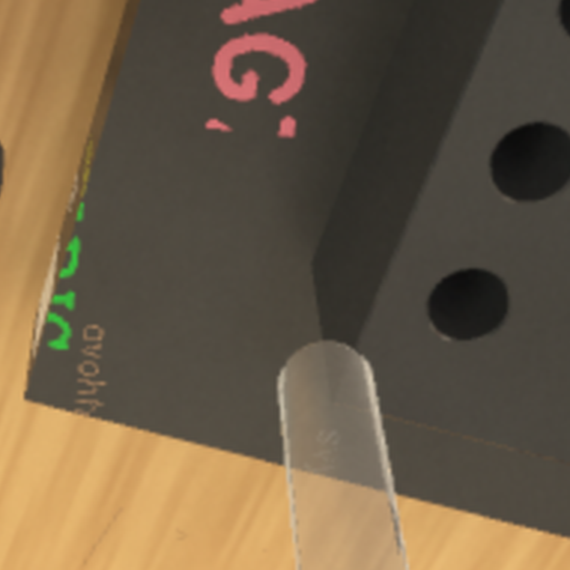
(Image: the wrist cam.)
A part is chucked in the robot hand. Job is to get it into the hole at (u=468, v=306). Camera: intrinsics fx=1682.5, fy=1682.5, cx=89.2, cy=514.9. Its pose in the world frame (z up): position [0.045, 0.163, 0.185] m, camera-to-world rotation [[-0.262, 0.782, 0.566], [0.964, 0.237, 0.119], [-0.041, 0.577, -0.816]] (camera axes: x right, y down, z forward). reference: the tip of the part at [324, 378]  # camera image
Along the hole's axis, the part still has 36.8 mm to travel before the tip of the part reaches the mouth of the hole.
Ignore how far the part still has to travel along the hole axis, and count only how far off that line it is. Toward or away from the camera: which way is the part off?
Toward the camera
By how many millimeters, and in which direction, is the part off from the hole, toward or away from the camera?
17 mm toward the camera
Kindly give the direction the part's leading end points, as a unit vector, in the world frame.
[0.00, 0.00, -1.00]
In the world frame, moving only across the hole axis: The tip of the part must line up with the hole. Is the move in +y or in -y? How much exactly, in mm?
+y, 22 mm
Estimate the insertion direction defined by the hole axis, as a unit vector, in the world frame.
[0.00, 0.00, -1.00]
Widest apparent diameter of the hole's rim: 83 px
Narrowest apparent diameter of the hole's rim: 69 px
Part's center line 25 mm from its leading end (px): [348, 546]
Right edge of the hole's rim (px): [508, 296]
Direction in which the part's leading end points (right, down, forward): [0.04, -0.58, 0.82]
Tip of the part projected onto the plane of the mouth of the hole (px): [299, 201]
